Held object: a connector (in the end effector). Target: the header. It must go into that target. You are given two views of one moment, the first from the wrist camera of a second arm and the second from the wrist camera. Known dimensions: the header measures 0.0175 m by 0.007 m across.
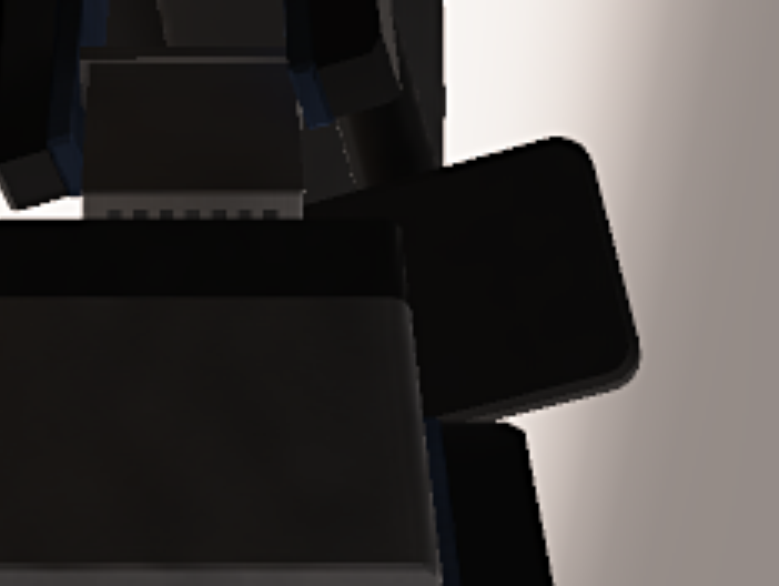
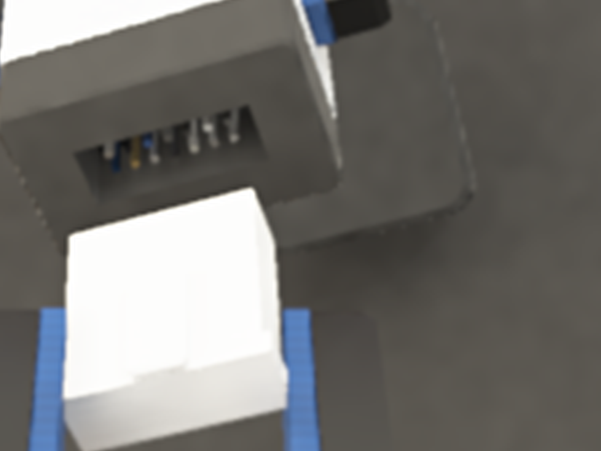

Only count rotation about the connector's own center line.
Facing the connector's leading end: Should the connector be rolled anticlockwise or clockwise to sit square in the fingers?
anticlockwise
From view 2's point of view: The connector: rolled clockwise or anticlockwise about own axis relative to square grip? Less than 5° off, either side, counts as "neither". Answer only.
anticlockwise
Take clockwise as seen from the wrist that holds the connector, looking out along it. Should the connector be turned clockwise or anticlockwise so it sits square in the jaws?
clockwise
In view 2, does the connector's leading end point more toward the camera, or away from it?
away
